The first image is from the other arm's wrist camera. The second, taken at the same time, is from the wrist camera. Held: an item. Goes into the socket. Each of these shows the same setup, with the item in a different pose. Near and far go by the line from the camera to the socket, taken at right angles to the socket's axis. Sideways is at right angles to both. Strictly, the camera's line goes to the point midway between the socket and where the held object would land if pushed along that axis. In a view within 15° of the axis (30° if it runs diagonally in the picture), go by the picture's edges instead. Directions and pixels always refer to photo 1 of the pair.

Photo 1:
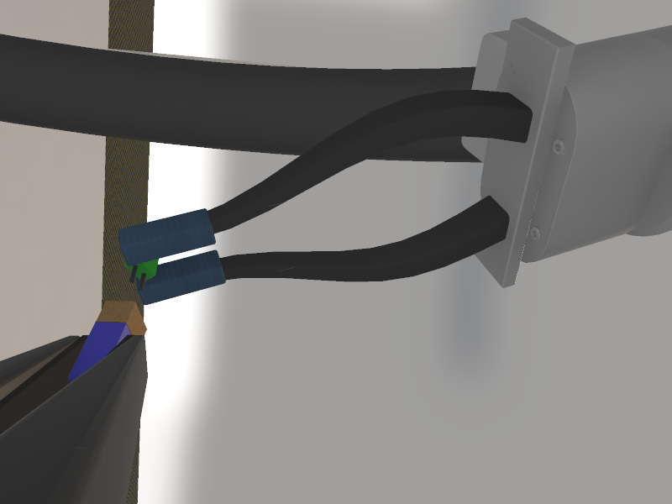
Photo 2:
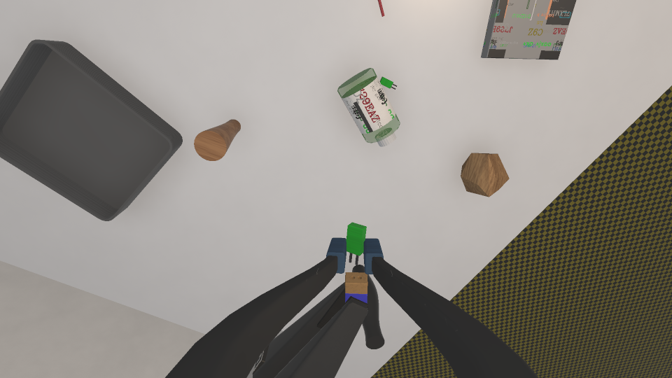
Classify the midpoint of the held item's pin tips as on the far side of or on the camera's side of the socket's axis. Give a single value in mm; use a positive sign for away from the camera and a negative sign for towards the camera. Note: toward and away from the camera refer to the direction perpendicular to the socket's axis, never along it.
-1.1
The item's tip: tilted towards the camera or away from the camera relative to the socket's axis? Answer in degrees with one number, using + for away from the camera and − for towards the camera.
-10.5
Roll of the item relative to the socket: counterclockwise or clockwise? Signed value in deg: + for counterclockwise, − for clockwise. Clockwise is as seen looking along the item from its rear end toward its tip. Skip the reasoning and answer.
-26.2
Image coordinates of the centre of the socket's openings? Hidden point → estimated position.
(127, 314)
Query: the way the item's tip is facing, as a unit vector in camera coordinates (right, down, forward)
[0.14, 0.59, -0.79]

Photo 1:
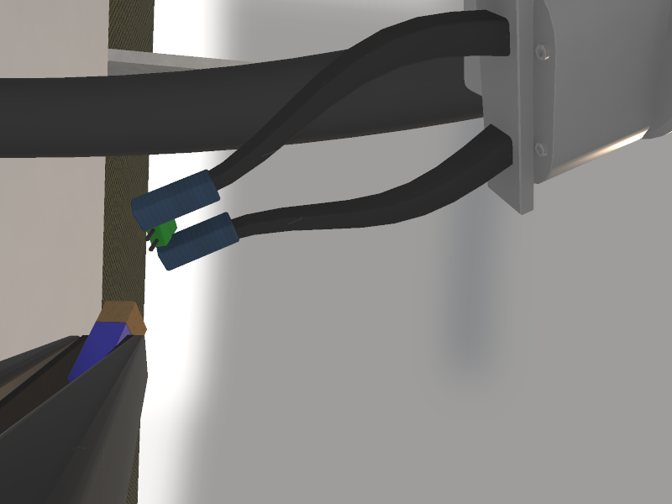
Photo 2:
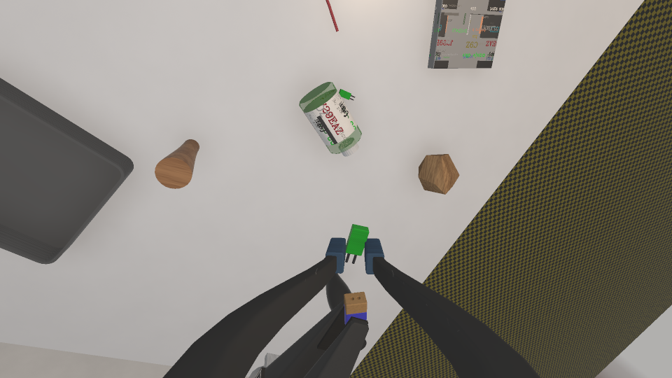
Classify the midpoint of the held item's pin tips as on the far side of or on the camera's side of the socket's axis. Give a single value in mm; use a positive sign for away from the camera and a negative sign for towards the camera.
-1.5
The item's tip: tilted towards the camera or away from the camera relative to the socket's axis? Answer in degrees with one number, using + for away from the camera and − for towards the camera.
-16.2
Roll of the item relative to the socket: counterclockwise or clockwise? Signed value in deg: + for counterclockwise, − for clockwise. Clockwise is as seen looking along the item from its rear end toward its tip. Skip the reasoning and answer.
-7.8
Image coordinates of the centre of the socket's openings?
(127, 314)
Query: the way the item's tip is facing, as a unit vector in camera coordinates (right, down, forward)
[0.01, 0.44, -0.90]
